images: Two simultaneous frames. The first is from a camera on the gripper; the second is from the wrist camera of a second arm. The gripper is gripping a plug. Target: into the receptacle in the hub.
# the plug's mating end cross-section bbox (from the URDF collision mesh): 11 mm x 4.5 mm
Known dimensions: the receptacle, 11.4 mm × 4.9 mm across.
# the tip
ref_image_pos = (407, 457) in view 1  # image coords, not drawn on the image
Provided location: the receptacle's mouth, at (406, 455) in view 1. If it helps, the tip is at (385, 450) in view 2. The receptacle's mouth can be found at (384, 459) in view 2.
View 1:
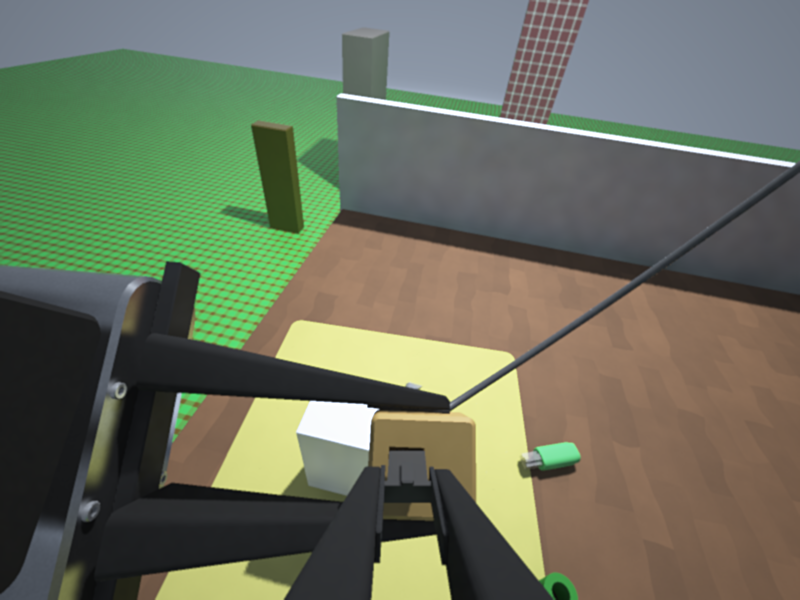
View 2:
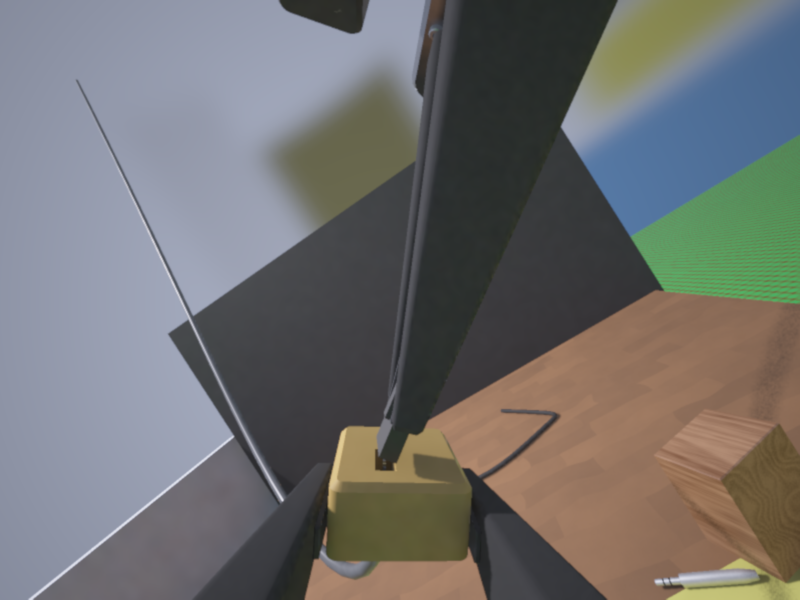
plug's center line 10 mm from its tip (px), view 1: (407, 477)
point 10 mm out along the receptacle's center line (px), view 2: (387, 418)
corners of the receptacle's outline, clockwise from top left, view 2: (374, 449), (393, 449), (396, 471), (375, 470)
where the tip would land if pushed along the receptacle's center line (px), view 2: (384, 459)
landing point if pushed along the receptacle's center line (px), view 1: (406, 455)

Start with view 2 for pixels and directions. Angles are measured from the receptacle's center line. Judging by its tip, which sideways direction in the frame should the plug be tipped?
Right

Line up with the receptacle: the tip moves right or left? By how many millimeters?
0.0 mm

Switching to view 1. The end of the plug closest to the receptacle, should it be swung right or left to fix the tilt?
It should be swung left.

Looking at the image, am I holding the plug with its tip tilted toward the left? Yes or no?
No
